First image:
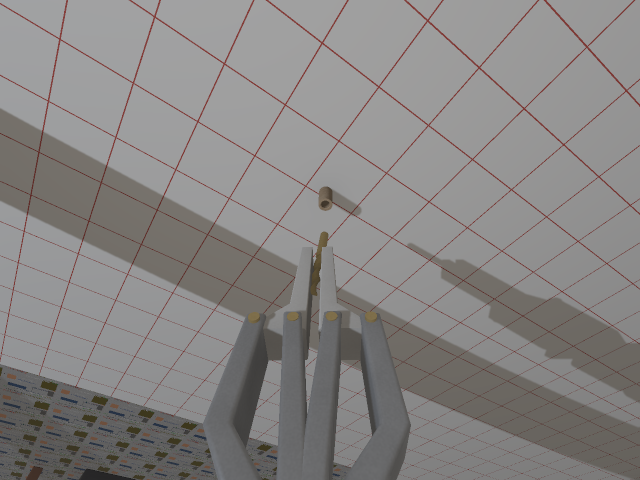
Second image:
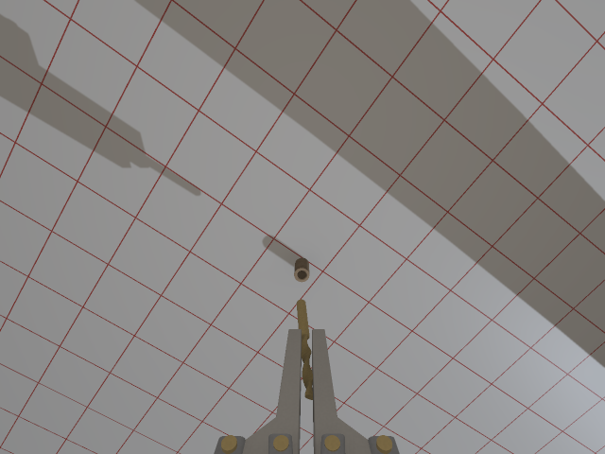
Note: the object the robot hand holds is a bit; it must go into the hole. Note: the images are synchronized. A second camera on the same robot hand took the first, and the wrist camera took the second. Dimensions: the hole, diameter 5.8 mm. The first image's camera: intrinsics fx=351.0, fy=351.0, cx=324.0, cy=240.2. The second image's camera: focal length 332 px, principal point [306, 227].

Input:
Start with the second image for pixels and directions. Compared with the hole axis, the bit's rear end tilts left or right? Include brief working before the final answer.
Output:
Leading end at [301, 302]
50 mm back along its center line: [308, 383]
If it were straight, that would be at [299, 368]
The difference has a component of 10.2 px right
At about 2.56 px/mm, that's 10.2 / 2.56 = 4.0 mm
Its rear end leans asin(4.0 / 50) = 5° that way, so its leading end points left
Final answer: right
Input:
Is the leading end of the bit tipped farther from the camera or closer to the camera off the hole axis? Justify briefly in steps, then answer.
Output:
If it were straight, the bit would be seen about 30° from end-on
It's seen about 39° from end-on
Its rear end leans 39 - 30 = 9° farther from the camera, so its leading end points closer to the camera
Final answer: closer
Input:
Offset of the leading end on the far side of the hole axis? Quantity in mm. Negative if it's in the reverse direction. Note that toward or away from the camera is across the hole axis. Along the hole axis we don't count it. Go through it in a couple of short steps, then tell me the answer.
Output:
The second image: leading end at [301, 302], hole at [301, 275]
The first image: leading end at [324, 234], hole at [325, 204]
Let g be the gap along the axis, d the offset away from the second image's camera, and s the offset to the right in the second image
s ≈ 0.1 mm
In the second image it looks 14.4 mm out along the axis: 0.43 g + 0.9 d = 14.4
In the first image it looks 18.0 mm out along the axis: 0.53 g - 0.85 d + 0.01 s = 18.0
Solving: g = 33.8 mm, d = -0.1 mm
Final answer: -0.1
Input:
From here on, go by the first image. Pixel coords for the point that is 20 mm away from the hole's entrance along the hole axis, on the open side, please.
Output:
[325, 221]
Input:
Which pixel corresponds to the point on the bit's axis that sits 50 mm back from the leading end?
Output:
[314, 284]
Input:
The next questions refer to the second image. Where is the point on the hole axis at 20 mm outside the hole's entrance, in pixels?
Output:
[301, 290]
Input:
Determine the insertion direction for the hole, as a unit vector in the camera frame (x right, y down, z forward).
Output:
[0.00, -0.30, 0.95]
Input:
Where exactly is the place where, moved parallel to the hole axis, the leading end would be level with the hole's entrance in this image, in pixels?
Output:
[301, 275]
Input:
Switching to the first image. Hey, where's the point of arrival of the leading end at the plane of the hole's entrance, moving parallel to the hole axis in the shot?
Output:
[325, 204]
